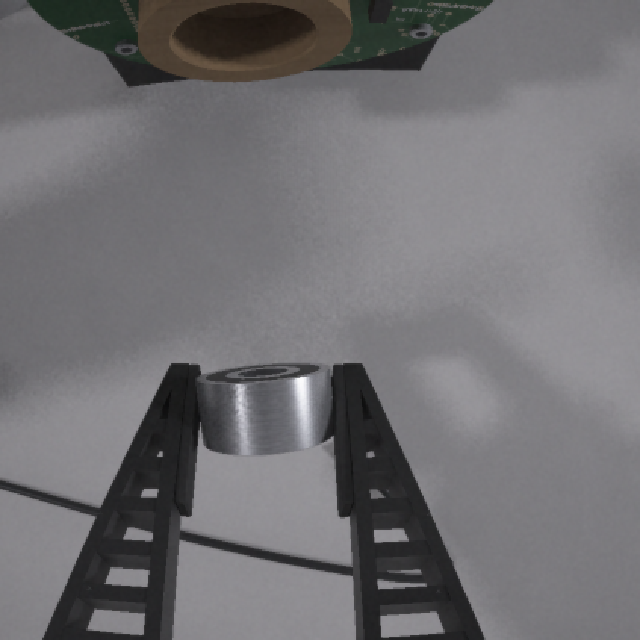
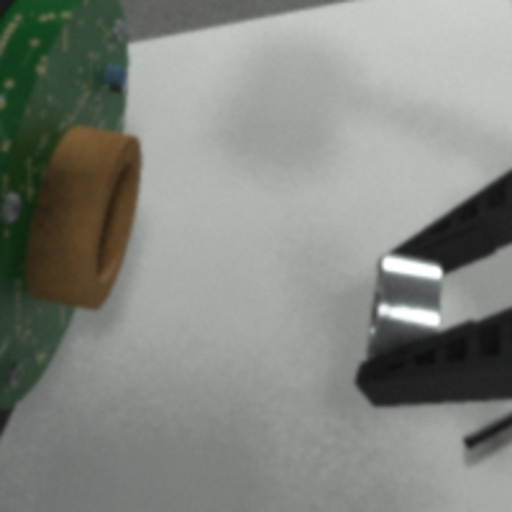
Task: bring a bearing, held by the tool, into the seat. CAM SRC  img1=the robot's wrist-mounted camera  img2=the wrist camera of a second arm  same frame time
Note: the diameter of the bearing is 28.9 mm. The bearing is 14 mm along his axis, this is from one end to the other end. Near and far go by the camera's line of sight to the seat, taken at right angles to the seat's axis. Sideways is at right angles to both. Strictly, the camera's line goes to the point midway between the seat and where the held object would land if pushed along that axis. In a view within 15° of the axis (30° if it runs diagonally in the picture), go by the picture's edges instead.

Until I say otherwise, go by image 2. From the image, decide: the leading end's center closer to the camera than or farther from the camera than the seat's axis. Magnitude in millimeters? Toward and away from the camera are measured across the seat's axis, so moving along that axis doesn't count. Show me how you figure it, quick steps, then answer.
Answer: Image 2: leading end at (375, 311), seat at (116, 221)
Image 1: leading end at (262, 372), seat at (244, 40)
Let g be the gap along the axis, d the offset away from image 2's camera, and s the offset downward in image 2
s ≈ 9.7 mm
In image 2 it looks 68.8 mm out along the axis: 0.98 g + 0.21 d = 68.8
In image 1 it looks 0.0 mm across the axis (right is positive): 0.74 d - 0.67 s = 0.0
Solving: g = 68.3 mm, d = 8.8 mm
Answer: farther, 8.8 mm
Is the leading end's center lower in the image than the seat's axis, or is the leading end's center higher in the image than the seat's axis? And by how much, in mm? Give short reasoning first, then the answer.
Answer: Leading end at (375, 311), seat at (116, 221)
Gap along the axis ≈ 68.5 mm
Pushed straight in, it lands at (114, 261)
Its miss has a component of 40.1 px down in the image
Scale that way ≈ 4.14 px/mm
Offset = 40.1 / 4.14 = 9.7 mm
Answer: lower, 9.7 mm
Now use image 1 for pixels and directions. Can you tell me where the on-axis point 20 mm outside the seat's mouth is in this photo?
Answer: (248, 129)
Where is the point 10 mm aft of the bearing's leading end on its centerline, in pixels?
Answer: (267, 417)
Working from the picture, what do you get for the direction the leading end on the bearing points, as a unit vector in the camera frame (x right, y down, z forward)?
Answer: [-0.08, -0.99, -0.13]
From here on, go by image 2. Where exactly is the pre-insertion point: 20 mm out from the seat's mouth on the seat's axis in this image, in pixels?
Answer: (193, 235)
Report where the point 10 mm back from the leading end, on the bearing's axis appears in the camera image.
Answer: (414, 319)
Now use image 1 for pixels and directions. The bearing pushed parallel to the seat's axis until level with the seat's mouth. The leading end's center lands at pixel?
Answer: (245, 67)
